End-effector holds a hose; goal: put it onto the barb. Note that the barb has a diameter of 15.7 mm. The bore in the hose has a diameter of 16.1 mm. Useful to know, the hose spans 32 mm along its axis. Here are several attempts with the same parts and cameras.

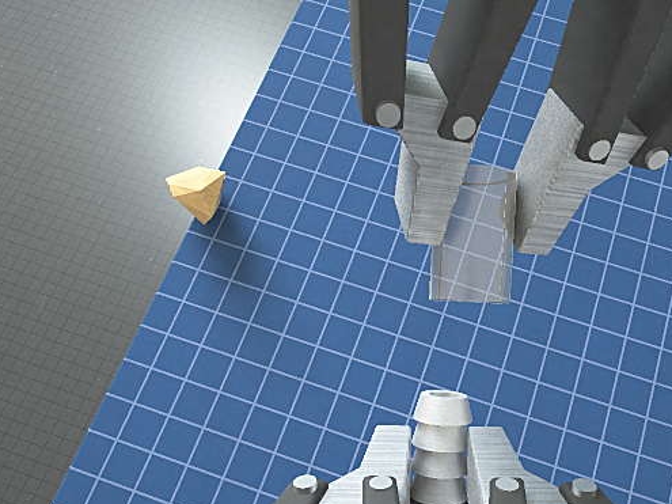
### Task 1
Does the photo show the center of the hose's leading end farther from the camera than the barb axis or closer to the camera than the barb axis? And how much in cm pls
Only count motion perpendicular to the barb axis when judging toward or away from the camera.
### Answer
0.05 cm closer
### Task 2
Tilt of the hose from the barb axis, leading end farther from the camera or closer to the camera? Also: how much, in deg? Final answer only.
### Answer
0 degrees
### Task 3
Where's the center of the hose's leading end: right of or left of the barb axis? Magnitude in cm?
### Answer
0.49 cm right
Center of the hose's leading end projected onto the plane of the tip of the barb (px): (463, 396)
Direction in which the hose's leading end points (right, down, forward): [-0.05, 1.00, 0.05]

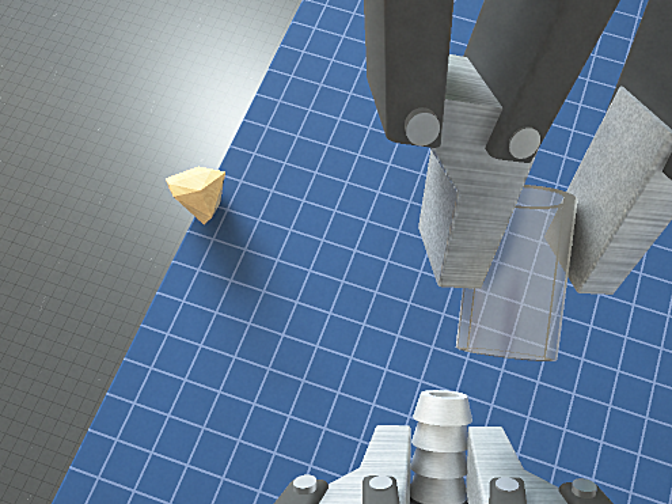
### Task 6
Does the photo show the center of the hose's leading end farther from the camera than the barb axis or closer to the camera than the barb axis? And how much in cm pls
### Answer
2.64 cm closer
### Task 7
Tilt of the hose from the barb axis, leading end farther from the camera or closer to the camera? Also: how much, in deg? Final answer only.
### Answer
1 degree closer
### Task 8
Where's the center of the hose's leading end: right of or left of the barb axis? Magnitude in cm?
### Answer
1.34 cm right
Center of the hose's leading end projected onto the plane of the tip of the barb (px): (500, 422)
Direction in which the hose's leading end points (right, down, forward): [-0.11, 0.99, 0.05]

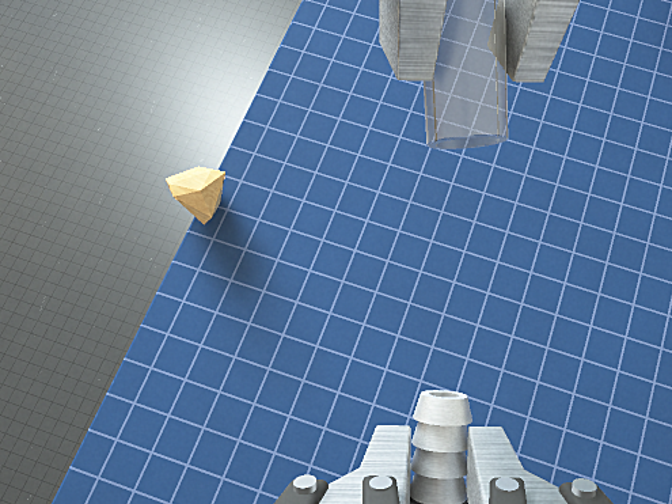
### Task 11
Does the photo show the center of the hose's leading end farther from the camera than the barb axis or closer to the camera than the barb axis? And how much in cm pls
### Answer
0.03 cm farther
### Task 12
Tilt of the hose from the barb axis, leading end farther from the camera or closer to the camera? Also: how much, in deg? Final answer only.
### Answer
9 degrees farther
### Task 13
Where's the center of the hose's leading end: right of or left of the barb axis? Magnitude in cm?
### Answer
0.19 cm right
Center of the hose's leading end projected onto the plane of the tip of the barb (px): (451, 394)
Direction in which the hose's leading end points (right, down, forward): [0.07, 0.98, 0.21]

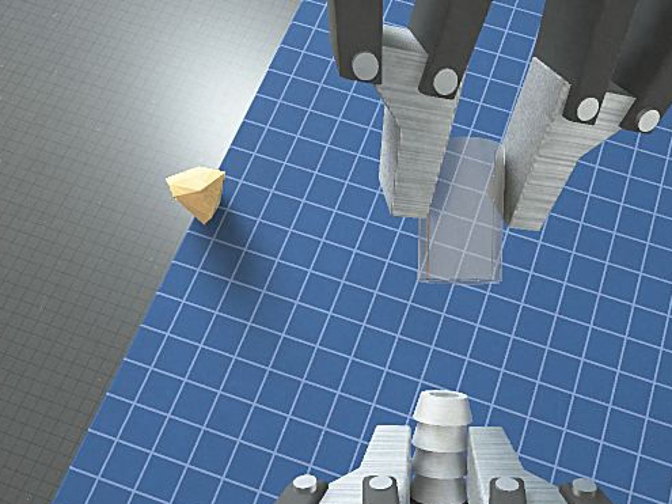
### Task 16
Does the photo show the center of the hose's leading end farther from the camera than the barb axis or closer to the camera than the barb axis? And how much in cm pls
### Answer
0.55 cm closer
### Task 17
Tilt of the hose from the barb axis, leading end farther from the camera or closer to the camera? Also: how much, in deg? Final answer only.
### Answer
1 degree closer
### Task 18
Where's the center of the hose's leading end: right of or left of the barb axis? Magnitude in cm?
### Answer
0.20 cm right
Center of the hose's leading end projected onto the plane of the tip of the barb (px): (451, 399)
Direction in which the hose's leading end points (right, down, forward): [-0.02, 1.00, 0.04]

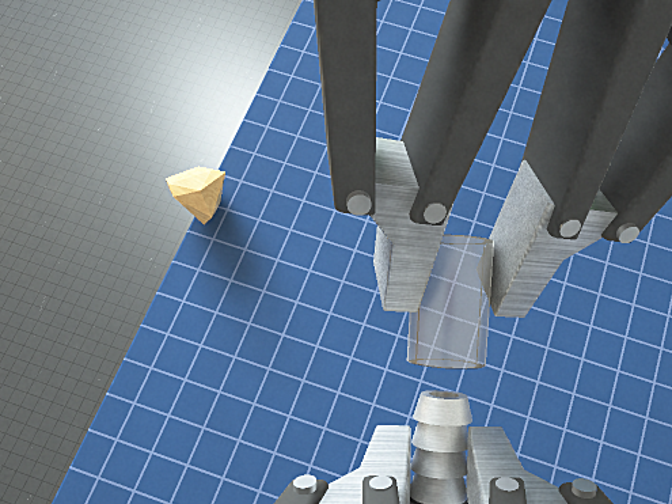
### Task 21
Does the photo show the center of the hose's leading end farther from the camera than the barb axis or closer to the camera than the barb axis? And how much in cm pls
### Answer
0.00 cm
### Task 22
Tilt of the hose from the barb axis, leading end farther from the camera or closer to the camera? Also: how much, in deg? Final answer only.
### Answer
0 degrees
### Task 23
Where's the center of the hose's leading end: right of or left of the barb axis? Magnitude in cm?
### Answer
0.00 cm
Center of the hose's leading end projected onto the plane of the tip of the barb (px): (444, 394)
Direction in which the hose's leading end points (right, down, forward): [-0.06, 1.00, 0.06]

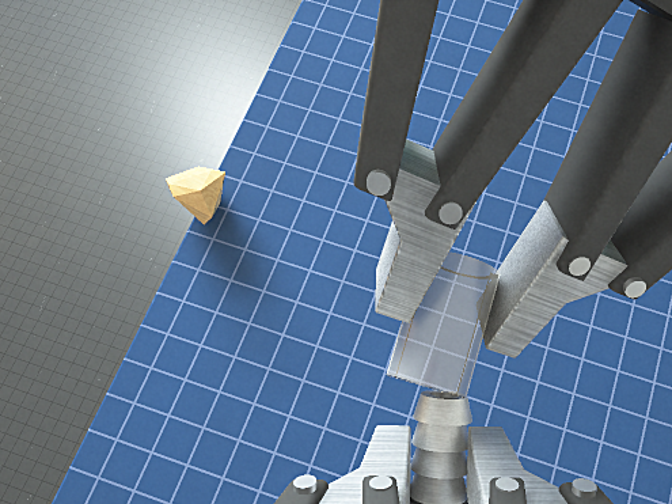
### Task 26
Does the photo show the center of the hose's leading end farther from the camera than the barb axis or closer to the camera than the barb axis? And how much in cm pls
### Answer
0.72 cm closer
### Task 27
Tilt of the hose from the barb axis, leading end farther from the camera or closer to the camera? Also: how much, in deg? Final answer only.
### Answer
10 degrees closer
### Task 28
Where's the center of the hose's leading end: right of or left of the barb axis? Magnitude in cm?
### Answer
0.48 cm left
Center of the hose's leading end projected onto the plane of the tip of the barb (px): (425, 398)
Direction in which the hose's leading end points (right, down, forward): [-0.28, 0.95, -0.10]

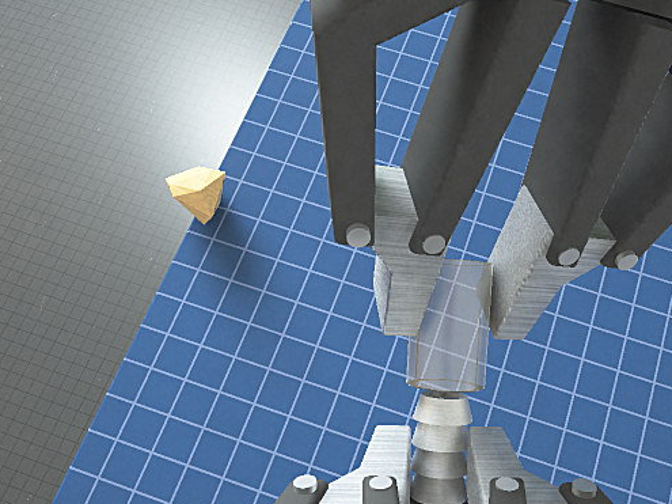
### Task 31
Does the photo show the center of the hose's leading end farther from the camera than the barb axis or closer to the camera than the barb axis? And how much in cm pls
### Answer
0.01 cm farther
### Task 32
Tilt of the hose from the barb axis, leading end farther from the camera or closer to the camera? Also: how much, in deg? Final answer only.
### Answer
0 degrees
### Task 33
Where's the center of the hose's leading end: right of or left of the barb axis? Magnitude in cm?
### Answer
0.01 cm right
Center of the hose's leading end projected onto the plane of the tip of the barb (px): (444, 394)
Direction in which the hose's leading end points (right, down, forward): [-0.06, 1.00, 0.06]

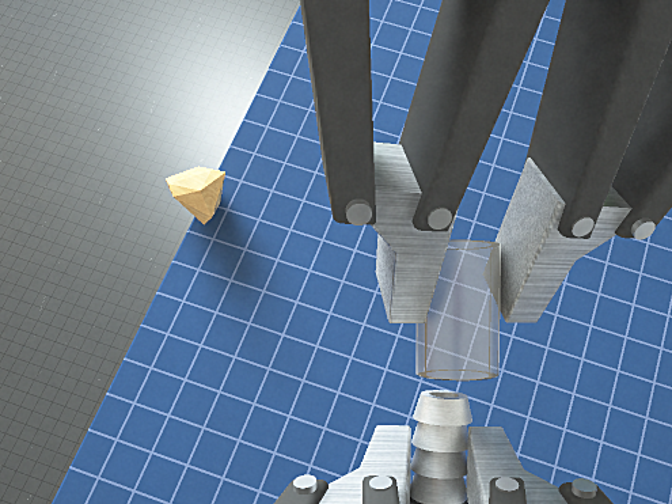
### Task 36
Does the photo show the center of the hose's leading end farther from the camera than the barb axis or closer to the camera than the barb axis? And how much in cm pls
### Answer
0.61 cm closer
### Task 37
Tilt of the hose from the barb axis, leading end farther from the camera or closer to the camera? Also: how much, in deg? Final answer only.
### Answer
0 degrees
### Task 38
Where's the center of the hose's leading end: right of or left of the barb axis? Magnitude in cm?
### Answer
0.30 cm right
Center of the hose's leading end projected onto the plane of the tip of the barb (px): (455, 399)
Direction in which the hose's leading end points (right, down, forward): [-0.01, 1.00, 0.05]
